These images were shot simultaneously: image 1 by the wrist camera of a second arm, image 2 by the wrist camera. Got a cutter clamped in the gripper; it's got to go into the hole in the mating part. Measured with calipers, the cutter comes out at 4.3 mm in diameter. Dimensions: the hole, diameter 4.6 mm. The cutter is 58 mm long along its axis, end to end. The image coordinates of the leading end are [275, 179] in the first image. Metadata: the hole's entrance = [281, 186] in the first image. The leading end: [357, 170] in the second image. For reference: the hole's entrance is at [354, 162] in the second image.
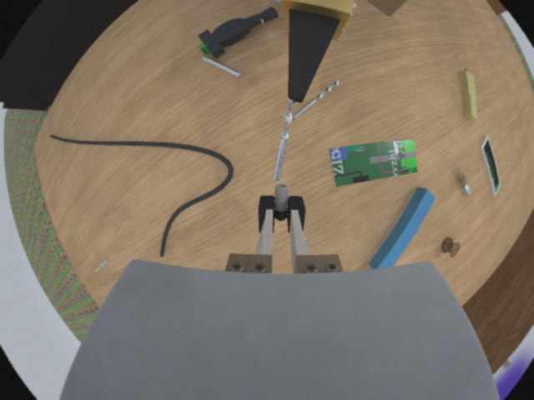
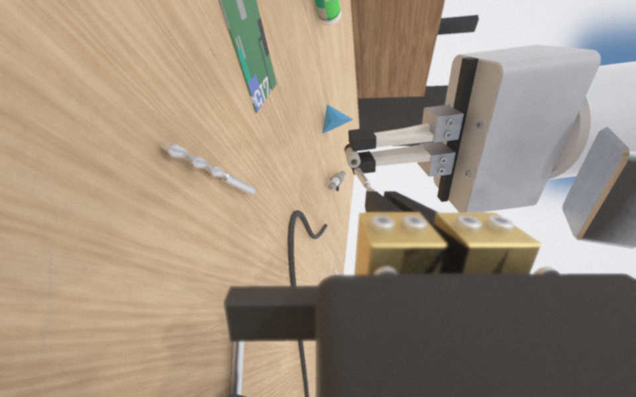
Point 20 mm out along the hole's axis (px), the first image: [283, 154]
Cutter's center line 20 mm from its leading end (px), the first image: [282, 147]
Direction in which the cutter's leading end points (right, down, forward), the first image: [-0.17, 0.85, 0.50]
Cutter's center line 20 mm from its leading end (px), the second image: [364, 181]
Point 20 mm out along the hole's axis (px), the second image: [358, 177]
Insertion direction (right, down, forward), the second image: [-0.02, -0.56, 0.83]
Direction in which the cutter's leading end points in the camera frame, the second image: [-0.07, -0.41, 0.91]
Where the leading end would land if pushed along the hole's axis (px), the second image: [356, 167]
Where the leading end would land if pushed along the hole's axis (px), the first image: [275, 186]

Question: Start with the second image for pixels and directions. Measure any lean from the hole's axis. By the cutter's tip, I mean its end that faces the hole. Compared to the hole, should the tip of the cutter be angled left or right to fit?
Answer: Right.

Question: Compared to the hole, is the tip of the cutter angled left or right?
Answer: Left.

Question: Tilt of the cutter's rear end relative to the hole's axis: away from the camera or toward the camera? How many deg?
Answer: 8° toward

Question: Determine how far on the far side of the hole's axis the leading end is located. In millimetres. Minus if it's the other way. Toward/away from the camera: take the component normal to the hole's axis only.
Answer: +4.1

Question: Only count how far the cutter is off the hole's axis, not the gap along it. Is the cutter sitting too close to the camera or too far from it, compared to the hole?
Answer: Too far

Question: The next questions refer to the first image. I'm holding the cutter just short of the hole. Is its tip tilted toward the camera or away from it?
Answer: Away from the camera.
